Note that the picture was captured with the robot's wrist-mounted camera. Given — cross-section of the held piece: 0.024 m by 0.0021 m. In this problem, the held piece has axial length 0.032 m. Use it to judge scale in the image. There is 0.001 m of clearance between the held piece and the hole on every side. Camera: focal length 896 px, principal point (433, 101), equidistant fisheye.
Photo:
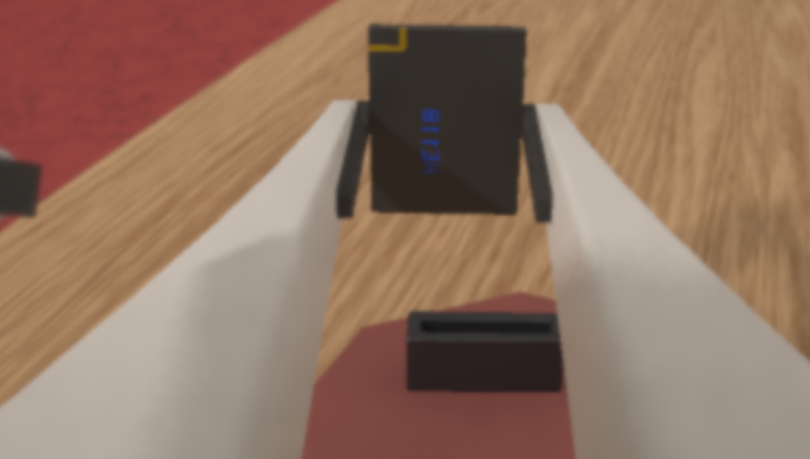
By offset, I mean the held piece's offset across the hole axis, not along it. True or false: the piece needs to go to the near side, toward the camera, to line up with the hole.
False
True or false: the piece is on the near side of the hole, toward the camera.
True
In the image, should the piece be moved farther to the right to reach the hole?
Yes
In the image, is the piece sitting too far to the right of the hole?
No
